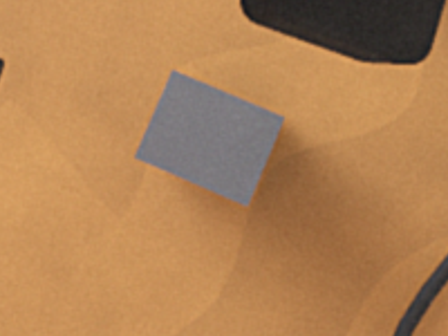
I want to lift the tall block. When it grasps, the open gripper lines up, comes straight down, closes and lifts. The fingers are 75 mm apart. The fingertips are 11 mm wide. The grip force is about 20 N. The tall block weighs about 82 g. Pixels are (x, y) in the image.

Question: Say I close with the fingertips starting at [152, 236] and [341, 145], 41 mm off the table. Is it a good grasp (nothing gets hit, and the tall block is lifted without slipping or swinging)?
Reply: No
